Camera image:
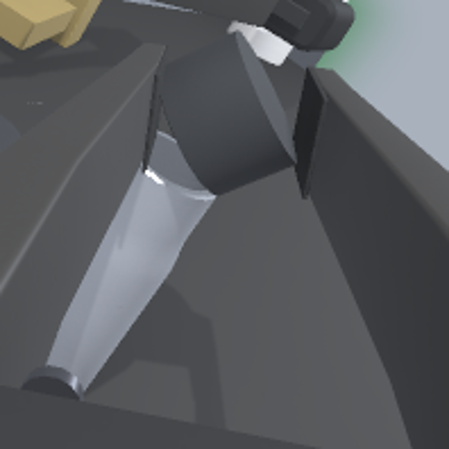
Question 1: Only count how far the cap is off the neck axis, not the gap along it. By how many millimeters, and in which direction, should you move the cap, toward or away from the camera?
5 mm away from the camera
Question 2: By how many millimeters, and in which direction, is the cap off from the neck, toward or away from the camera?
5 mm toward the camera
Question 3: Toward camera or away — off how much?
5 mm toward the camera.
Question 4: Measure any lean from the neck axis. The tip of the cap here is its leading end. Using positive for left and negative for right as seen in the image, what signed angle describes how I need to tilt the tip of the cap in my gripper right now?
-31°
